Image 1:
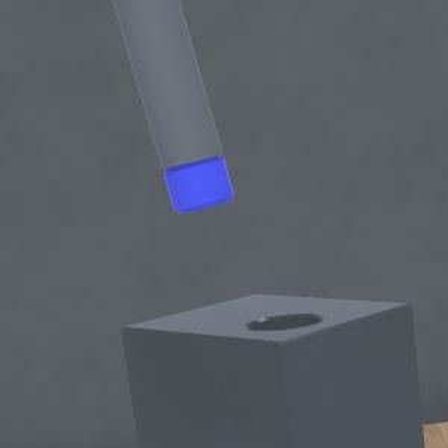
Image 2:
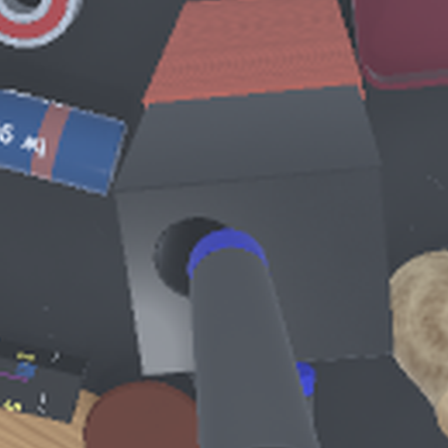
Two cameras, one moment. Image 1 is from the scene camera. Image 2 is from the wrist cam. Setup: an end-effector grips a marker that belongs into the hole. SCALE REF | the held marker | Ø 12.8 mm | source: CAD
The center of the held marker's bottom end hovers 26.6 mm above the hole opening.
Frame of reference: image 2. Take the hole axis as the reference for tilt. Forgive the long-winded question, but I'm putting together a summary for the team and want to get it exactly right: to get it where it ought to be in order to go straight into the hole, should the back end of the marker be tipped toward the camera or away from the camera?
Away
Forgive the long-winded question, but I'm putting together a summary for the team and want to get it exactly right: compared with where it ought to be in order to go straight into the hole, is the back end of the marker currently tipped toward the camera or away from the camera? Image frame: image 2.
Toward
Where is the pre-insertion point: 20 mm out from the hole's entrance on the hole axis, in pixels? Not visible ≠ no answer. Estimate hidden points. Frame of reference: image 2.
(191, 308)
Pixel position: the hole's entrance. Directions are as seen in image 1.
(284, 322)
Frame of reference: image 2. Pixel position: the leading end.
(227, 264)
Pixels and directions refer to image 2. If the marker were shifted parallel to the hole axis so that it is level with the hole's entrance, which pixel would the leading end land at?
(233, 202)
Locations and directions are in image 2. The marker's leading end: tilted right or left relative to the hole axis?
left
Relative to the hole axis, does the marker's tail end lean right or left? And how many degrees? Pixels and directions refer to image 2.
right, 5.2°
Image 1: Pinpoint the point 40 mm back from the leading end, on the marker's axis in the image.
(149, 13)
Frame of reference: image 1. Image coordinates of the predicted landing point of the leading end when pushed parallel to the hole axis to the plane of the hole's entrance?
(221, 330)
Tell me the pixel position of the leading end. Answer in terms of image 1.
(205, 206)
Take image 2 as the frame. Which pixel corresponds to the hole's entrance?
(199, 258)
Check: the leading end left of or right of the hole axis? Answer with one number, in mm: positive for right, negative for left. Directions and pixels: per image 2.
5
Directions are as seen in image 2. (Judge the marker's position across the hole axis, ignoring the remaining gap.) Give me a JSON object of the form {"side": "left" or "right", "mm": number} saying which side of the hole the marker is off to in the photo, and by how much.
{"side": "right", "mm": 5}
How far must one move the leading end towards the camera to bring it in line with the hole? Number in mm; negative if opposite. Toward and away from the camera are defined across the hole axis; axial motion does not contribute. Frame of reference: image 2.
-13
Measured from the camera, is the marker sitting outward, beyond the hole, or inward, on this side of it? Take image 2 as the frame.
Inward
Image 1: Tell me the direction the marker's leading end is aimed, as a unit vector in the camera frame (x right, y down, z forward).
[0.23, 0.95, 0.22]
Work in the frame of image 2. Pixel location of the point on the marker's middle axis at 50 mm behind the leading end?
(252, 414)
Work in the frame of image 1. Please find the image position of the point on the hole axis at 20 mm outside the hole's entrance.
(274, 230)
